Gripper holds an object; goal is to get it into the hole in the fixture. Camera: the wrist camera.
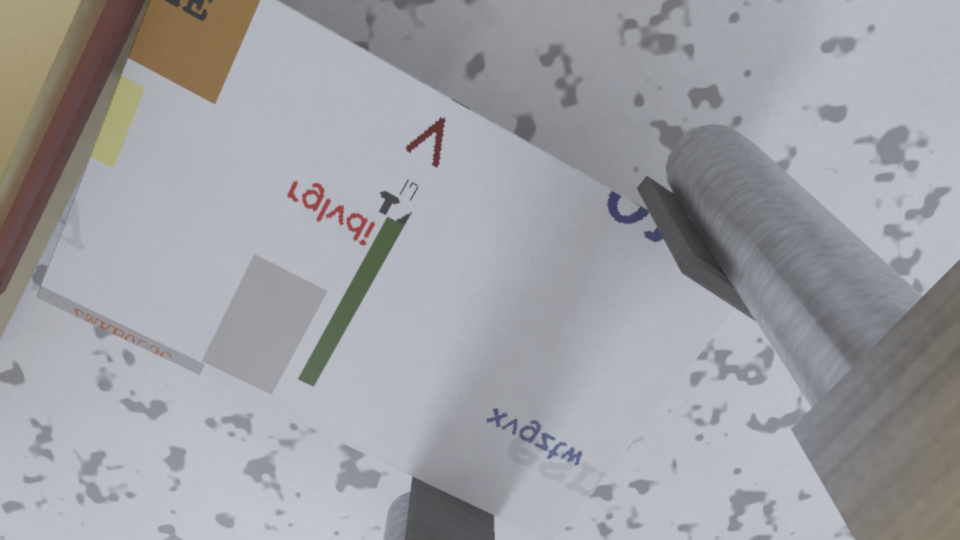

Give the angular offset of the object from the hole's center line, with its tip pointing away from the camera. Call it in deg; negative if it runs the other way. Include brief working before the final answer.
Tip at [98, 134]
50 mm back along its center line: [435, 308]
If it were straight, that would be at [422, 322]
The difference has a component of 4.9 px closer to the camera
At about 1.44 px/mm, that's 4.9 / 1.44 = 3.4 mm
Its back end leans asin(3.4 / 50) = 4° that way, so its tip points farther from the camera
Answer: 4
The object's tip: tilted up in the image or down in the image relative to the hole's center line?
Down
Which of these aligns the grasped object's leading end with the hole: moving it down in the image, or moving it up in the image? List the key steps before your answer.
Tip at [98, 134], hole at [72, 128]
Gap along the axis ≈ 3.3 mm
Pushed straight in, it lands at [75, 120]
Its miss has a component of 8.0 px up in the image
Scale that way ≈ 7.72 px/mm
Offset = 8.0 / 7.72 = 1.0 mm
Answer: Down
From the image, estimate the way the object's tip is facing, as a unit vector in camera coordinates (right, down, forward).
[-0.87, -0.46, -0.17]
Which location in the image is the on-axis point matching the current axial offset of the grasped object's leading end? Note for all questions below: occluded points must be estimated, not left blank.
[96, 141]
